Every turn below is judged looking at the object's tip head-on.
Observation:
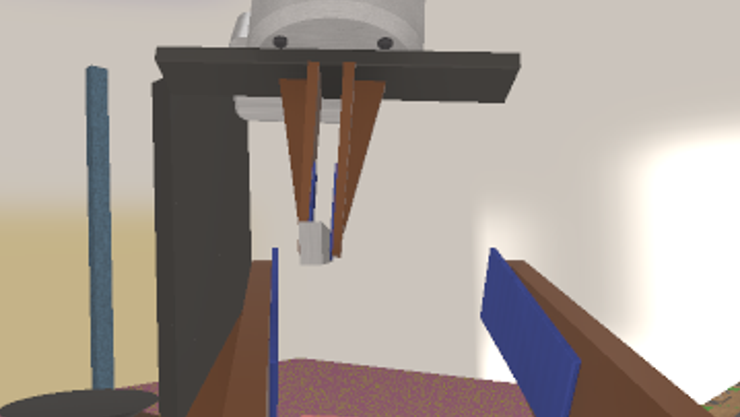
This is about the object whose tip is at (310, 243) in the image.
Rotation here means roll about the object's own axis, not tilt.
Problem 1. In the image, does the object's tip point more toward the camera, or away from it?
Toward
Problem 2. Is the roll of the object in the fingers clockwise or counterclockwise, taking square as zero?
Counterclockwise
